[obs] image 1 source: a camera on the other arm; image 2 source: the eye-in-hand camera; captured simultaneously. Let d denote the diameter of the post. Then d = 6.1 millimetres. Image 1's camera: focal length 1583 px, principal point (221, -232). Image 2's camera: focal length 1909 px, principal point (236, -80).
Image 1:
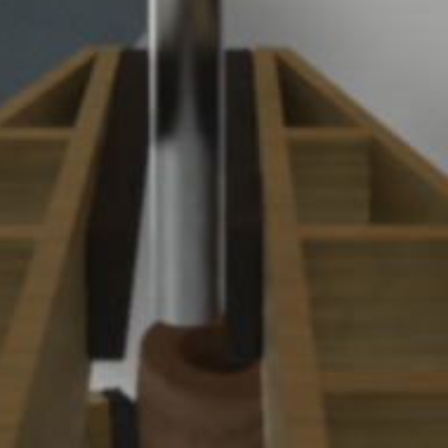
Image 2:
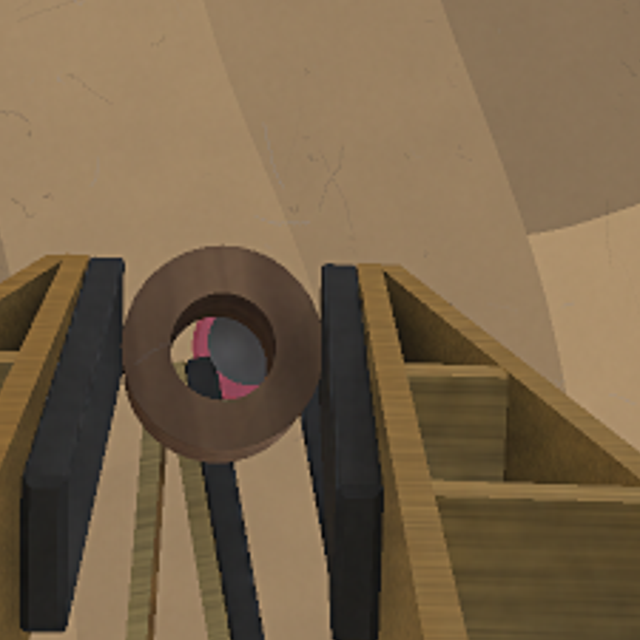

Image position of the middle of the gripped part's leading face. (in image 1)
(218, 349)

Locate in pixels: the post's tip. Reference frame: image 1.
(187, 309)

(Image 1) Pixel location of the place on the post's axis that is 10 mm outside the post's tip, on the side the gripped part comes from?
(188, 421)

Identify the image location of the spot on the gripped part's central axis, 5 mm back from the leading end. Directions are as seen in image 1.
(213, 401)

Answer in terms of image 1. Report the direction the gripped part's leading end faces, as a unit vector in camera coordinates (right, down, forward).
[0.08, -0.97, -0.23]

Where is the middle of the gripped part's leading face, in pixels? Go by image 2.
(216, 366)

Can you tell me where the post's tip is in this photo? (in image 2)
(249, 342)

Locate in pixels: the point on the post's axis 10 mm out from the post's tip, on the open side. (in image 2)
(249, 341)

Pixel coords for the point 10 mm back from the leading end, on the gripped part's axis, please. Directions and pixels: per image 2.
(222, 346)

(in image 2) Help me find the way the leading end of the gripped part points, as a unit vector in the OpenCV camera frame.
[-0.05, 0.35, 0.93]

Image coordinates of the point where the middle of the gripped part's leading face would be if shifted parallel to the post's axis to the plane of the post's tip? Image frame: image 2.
(217, 366)

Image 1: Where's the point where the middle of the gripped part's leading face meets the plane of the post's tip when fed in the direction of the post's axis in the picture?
(218, 316)

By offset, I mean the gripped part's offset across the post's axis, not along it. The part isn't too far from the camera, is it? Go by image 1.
No, it isn't.

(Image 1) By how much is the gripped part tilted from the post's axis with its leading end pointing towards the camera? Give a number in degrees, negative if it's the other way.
7

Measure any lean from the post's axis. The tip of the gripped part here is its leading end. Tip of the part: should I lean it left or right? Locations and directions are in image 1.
Left.

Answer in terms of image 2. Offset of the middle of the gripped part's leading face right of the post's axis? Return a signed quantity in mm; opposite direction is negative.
-2

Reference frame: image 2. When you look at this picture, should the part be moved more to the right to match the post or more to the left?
right
